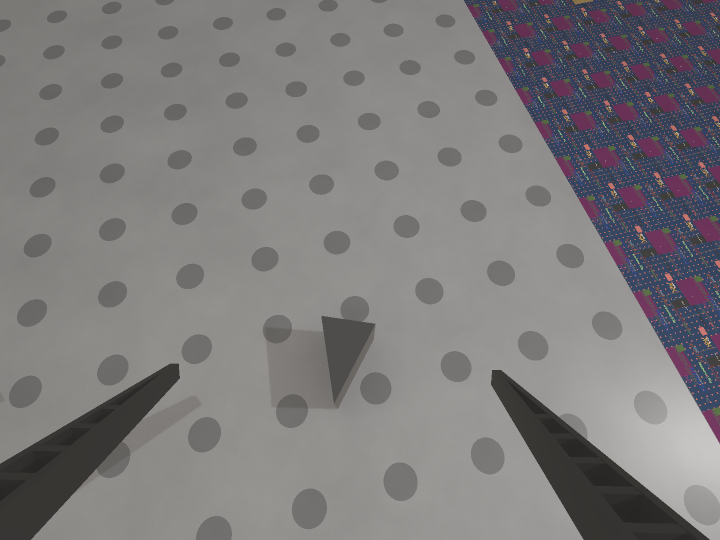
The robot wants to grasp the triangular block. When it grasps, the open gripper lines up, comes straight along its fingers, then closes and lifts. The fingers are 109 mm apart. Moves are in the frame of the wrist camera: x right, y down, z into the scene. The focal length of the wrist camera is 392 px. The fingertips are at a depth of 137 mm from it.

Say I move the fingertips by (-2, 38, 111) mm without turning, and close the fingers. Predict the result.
It's held firmly, and lifts cleanly.

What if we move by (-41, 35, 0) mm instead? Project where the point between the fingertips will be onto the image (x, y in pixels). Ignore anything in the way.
(216, 475)

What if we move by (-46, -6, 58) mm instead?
(248, 331)
